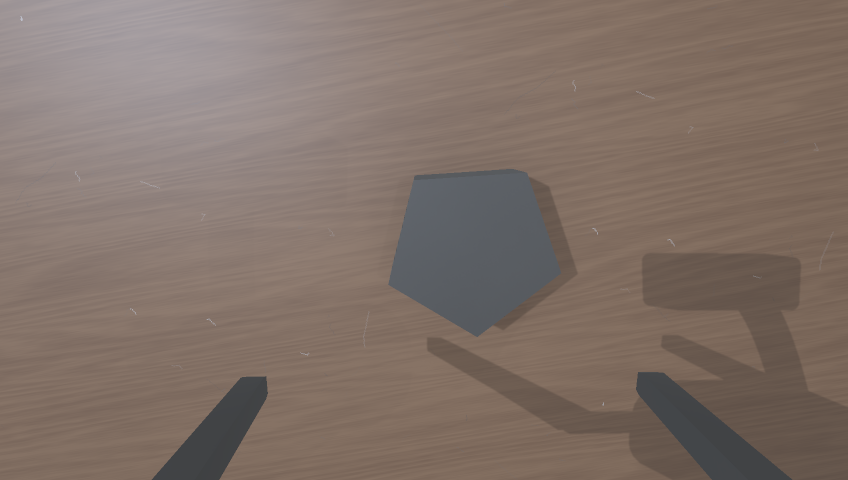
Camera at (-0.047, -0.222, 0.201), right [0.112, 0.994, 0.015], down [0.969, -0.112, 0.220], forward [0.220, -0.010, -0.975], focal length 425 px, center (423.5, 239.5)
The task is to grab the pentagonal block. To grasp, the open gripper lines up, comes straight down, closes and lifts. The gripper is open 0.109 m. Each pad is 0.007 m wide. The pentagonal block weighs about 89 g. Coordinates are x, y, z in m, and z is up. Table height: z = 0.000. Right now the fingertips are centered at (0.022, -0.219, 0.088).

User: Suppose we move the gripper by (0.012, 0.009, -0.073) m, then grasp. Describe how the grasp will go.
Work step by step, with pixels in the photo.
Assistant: Open fingertips: (344, 319) and (577, 317)
Their height above the table: 0.015 m
Way in: clear.
The fingers overlap it by 0.012 m from their tips.
They only catch its edge, so the first finger pushes it aside.
Answer: A finger catches its edge, and pushes it aside.
